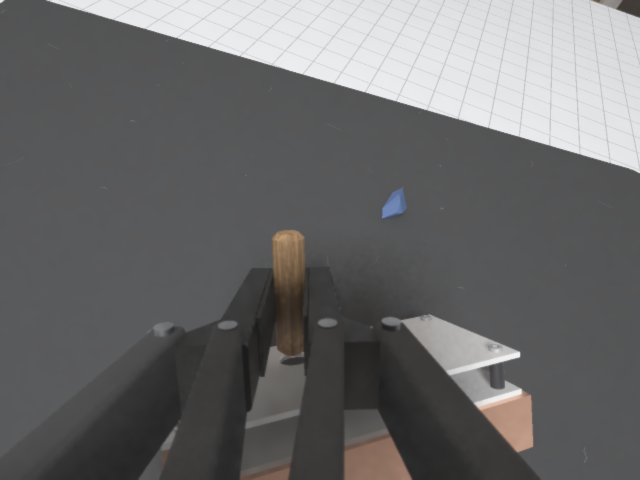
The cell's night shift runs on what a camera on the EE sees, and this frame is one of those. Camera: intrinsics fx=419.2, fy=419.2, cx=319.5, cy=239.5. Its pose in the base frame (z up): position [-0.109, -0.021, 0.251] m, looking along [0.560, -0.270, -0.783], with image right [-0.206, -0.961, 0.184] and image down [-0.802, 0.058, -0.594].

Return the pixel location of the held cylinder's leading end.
(292, 350)
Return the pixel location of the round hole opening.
(295, 358)
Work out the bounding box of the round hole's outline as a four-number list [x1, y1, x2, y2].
[279, 352, 310, 364]
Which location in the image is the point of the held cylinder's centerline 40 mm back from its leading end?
(288, 245)
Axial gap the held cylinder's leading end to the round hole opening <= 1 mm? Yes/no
no
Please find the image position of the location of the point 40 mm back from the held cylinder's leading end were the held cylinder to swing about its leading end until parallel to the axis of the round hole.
(281, 242)
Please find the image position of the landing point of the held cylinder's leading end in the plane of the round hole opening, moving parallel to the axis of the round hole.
(293, 365)
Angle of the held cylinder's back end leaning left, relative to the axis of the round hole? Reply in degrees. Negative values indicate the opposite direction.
-3.4
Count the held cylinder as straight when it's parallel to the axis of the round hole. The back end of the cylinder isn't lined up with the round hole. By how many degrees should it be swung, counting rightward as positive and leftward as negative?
-3.4°
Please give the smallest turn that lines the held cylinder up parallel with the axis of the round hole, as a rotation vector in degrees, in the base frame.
[-2, 9, 1]
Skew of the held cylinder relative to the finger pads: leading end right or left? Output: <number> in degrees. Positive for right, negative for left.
0.0
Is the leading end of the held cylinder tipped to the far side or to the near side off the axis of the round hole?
far side
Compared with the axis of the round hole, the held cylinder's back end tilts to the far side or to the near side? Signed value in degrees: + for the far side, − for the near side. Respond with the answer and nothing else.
-8.8
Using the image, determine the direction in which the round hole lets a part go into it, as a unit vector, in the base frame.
[-0.76, -0.06, -0.65]
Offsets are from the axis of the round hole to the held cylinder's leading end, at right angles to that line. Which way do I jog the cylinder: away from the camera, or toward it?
away
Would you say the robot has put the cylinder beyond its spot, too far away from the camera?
No
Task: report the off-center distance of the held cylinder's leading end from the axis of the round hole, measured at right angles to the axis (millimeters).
6 mm
